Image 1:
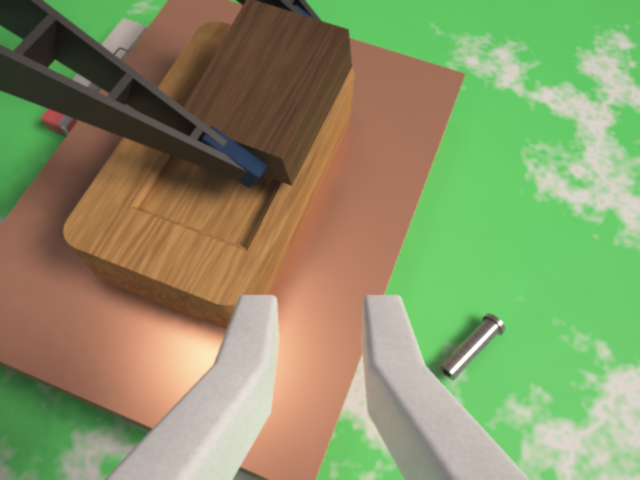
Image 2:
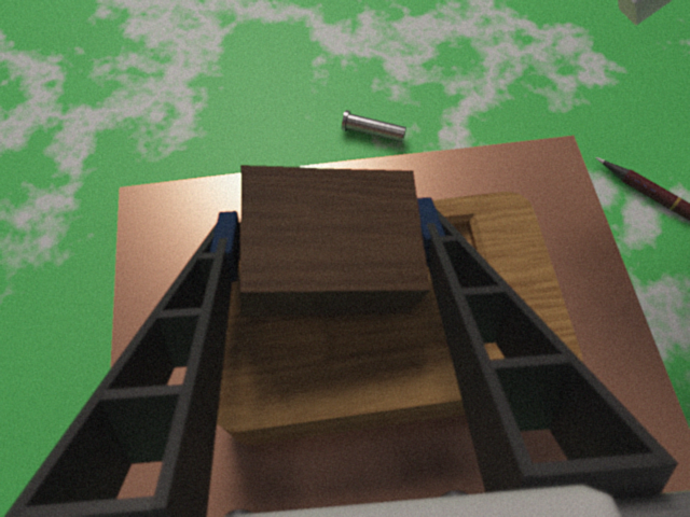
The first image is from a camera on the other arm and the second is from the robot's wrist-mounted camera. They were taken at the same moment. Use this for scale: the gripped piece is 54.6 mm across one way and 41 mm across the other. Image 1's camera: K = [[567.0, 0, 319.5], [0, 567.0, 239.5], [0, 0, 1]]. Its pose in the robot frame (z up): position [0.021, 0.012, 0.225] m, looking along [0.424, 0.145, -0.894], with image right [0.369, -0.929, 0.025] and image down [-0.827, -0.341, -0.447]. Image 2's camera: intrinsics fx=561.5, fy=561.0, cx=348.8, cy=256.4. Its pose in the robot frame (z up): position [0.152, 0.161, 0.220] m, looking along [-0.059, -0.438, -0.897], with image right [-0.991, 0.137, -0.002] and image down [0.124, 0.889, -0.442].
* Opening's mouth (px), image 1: x=224, y=163
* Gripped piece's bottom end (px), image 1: x=274, y=107
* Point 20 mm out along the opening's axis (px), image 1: x=217, y=131
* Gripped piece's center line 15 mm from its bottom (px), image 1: x=267, y=85
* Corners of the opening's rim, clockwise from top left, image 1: x=207, y=93, x=305, y=126, x=244, y=244, x=136, y=204
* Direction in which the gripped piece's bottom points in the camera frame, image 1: [0.10, 0.32, 0.94]
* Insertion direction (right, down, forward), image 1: [-0.02, 0.45, 0.89]
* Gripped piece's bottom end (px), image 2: x=323, y=255
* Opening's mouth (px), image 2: x=404, y=282
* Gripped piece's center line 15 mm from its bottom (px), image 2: x=330, y=236
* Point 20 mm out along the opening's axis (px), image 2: x=409, y=256
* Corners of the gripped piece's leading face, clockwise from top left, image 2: x=240, y=199, x=396, y=202, x=409, y=313, x=240, y=316
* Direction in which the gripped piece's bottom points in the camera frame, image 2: [-0.18, 0.39, 0.90]
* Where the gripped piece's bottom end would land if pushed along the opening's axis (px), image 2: x=324, y=266
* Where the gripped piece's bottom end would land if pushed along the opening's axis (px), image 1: x=275, y=121
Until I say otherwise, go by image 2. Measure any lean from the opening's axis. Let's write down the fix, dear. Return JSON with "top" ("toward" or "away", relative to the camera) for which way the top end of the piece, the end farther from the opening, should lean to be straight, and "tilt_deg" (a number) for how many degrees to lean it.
{"top": "away", "tilt_deg": 2}
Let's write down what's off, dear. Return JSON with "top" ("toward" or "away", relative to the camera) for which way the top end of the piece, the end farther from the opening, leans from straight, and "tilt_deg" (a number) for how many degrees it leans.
{"top": "toward", "tilt_deg": 2}
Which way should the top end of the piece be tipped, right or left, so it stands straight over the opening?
It should be tipped left.
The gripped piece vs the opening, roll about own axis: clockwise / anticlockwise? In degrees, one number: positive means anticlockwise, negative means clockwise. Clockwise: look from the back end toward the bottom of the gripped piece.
-3
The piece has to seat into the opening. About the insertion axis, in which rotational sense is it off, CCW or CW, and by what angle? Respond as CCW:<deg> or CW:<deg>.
CW:3
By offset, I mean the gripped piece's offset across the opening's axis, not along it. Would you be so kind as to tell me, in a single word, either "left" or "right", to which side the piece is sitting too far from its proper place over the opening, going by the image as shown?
left
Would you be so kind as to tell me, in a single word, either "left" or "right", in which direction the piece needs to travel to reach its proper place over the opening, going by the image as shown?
right
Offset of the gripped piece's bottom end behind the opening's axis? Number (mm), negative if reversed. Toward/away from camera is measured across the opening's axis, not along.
4.6
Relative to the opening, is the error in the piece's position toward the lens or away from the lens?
Away from the lens
